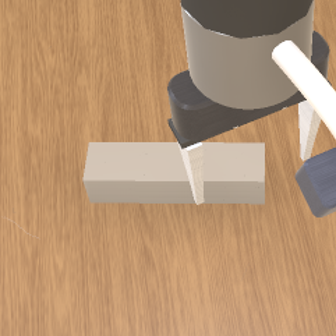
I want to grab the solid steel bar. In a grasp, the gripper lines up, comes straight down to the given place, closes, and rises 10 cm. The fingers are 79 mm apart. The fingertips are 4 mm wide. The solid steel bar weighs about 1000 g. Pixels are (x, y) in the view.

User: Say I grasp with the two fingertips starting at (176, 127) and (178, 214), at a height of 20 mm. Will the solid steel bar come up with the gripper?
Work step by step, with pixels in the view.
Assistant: Way in: clear.
The fingers overlap it by 10 mm from their tips.
Width at the pads: 35 mm
Once gripped, the pads press on it about 5° from head-on.
Weight: about 1000 g
Center of mass: (177, 173), 1 mm horizontally from the middle of where it's gripped
The pads can hold that.
Answer: Yes
